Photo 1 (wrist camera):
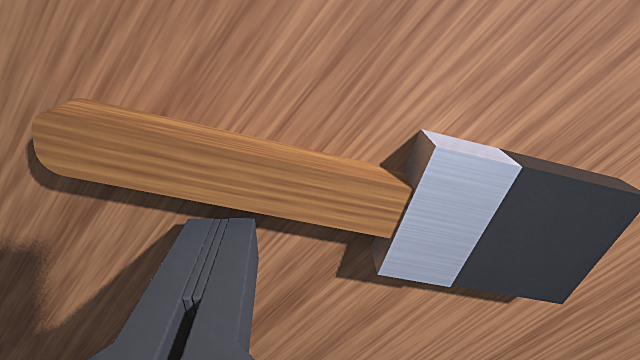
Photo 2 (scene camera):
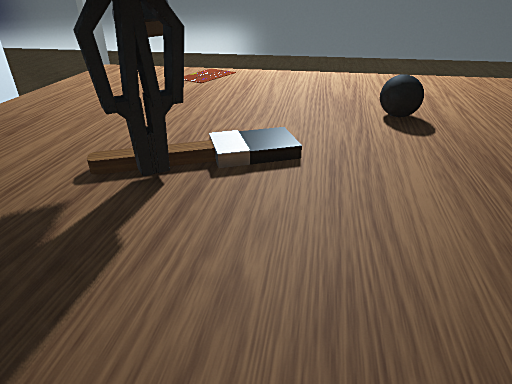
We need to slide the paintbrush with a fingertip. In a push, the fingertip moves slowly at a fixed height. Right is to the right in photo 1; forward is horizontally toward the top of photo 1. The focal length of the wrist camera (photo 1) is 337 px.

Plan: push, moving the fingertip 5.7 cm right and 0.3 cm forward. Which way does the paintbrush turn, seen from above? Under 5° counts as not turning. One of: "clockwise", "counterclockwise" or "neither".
neither
